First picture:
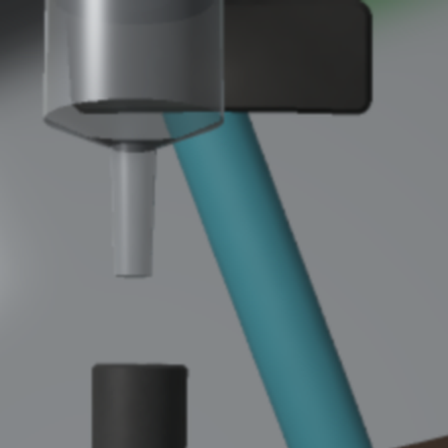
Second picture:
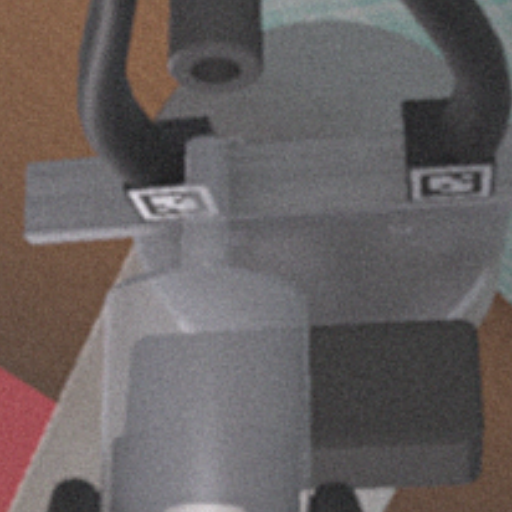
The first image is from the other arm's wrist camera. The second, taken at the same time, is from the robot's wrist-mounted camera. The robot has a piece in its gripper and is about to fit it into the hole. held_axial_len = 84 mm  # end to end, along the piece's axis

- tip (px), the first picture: [132, 276]
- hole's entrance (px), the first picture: [140, 363]
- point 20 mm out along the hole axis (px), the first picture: [141, 172]
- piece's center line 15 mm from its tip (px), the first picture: [133, 136]
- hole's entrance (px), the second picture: [215, 70]
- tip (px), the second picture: [206, 145]
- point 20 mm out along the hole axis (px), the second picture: [216, 249]
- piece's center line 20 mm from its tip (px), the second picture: [206, 336]
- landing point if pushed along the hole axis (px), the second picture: [206, 66]
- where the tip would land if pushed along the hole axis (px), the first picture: [132, 363]

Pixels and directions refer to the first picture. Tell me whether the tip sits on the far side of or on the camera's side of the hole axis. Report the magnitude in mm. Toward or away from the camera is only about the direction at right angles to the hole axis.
0.9 mm to the far side

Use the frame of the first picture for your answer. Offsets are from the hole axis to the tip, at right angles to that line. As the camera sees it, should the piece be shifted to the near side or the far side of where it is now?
the near side

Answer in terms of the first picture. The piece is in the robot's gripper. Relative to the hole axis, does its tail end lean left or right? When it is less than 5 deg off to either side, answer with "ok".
ok

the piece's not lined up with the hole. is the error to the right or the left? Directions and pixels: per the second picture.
to the left

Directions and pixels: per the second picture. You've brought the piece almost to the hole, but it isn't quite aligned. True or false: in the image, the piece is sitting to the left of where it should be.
True
